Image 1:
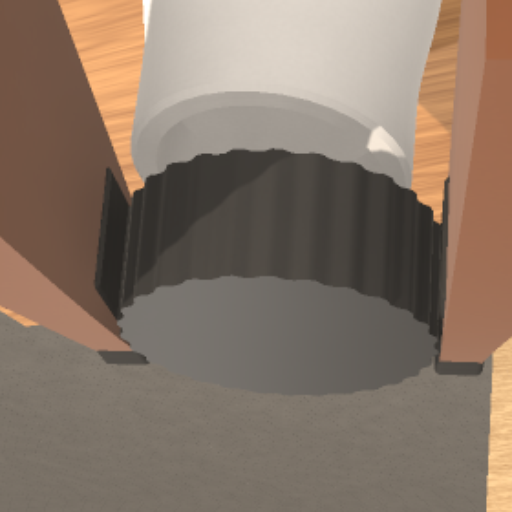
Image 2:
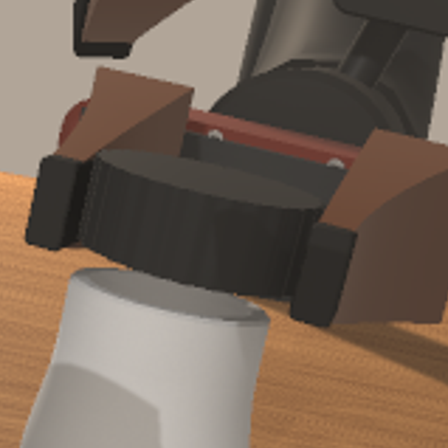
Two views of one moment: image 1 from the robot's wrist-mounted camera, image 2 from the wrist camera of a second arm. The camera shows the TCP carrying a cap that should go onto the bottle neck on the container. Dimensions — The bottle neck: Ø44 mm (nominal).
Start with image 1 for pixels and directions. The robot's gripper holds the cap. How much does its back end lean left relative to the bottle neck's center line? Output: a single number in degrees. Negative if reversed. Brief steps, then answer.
Leading end at [287, 234]
10 mm back along its center line: [283, 293]
If it were straight, that would be at [281, 292]
The difference has a component of 2.4 px right
At about 6.5 px/mm, that's 2.4 / 6.5 = 0.4 mm
Its back end leans asin(0.4 / 10) = 2° that way, so its leading end points left
=> -2

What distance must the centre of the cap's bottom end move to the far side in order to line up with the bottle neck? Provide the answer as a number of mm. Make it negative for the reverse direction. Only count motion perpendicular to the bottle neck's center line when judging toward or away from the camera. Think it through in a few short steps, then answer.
Image 1: leading end at [287, 234], bottle neck at [272, 179]
Image 2: leading end at [189, 260], bottle neck at [169, 292]
Let g be the gap along the axis, d the offset away from image 1's camera, and s the offset to the right in image 1
s ≈ 3.2 mm
In image 1 it looks 7.9 mm out along the axis: 0.85 g + 0.53 d - 0.01 s = 7.9
In image 2 it looks 7.7 mm out along the axis: 0.98 g - 0.17 d - 0.06 s = 7.7
Solving: g = 8.3 mm, d = 1.6 mm
=> -1.6

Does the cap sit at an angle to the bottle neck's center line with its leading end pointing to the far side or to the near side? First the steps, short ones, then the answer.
If it were straight, the cap would be seen about 61° from end-on
It's seen about 63° from end-on
Its back end leans 63 - 61 = 2° to the far side, so its leading end points to the near side
=> near side
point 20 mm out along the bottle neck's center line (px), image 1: [259, 294]
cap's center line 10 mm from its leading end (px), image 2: [199, 215]
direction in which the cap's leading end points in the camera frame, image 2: [-0.19, 0.96, 0.21]
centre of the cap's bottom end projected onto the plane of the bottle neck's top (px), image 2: [180, 297]
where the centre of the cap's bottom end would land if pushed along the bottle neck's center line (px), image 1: [291, 187]
